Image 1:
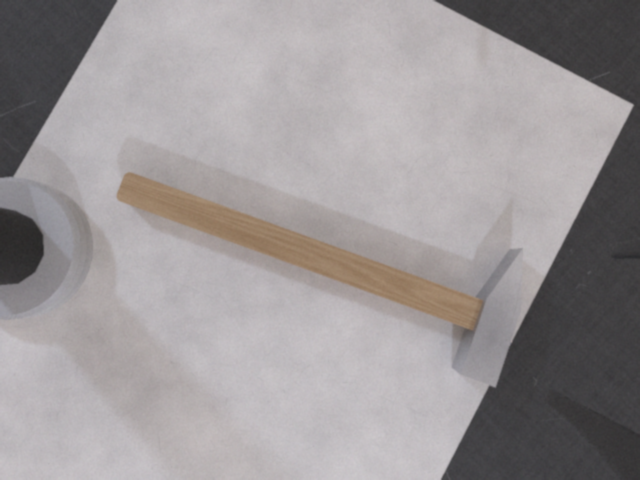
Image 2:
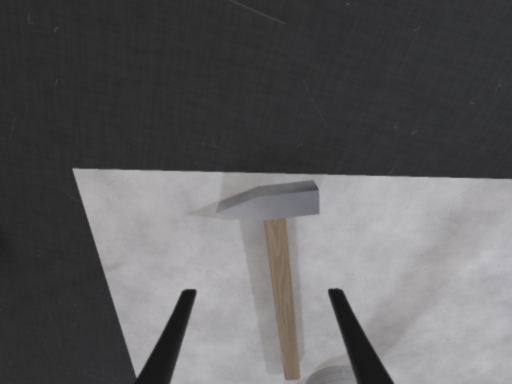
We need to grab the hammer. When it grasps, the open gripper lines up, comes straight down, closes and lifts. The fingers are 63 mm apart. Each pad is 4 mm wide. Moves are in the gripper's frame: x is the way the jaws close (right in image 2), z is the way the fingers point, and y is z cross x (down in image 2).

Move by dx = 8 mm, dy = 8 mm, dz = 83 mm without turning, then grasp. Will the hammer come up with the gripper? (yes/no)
no

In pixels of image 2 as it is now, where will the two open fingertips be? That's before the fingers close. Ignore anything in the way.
(232, 219) and (310, 218)
